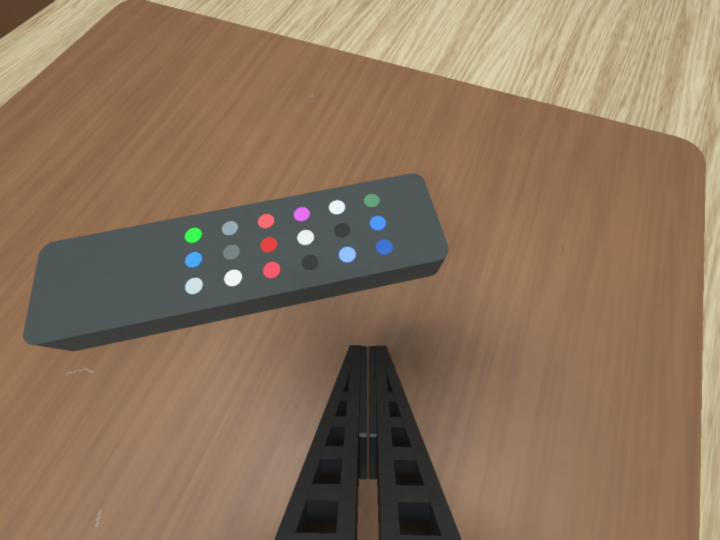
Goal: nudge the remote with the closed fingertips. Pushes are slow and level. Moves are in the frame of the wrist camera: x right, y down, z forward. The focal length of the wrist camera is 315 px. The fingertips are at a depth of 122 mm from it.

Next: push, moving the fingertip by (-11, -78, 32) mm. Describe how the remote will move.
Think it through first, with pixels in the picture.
The push goes from (368, 363) to (344, 184).
In the picture, it goes mostly up.
The center of mass is at (248, 259).
The push's line passes right of the center of mass.
Pushing up, right of the center of mass, turns it counterclockwise.
Answer: It slides, and turns counterclockwise by about 35° (seen from above).
